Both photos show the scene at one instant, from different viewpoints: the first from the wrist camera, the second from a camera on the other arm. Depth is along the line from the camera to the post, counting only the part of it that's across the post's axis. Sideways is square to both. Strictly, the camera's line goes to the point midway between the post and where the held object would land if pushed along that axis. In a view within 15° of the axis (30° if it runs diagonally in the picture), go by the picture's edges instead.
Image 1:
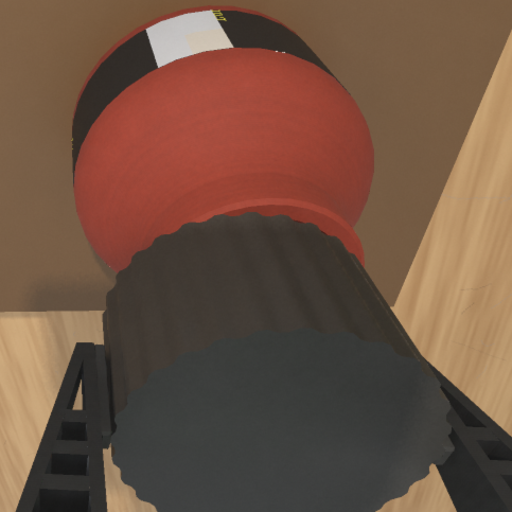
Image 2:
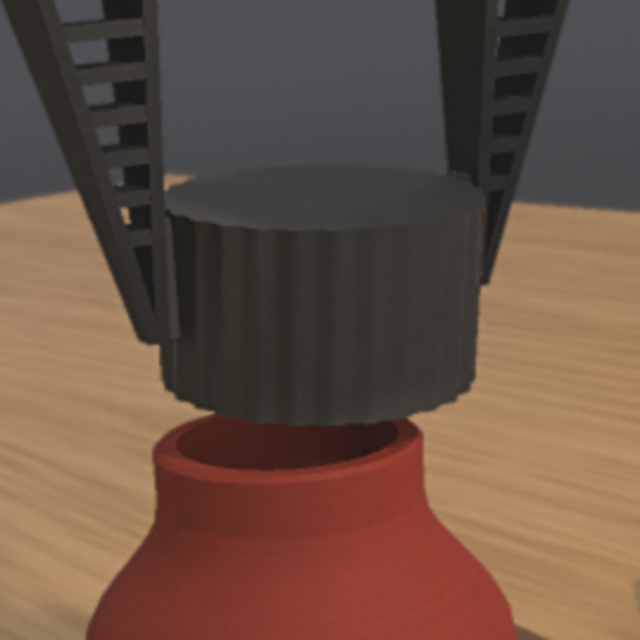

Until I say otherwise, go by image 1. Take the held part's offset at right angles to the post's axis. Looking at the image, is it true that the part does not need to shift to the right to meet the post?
No
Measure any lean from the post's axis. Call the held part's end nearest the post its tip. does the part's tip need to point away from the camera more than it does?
no
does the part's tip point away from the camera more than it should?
yes
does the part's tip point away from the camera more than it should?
yes
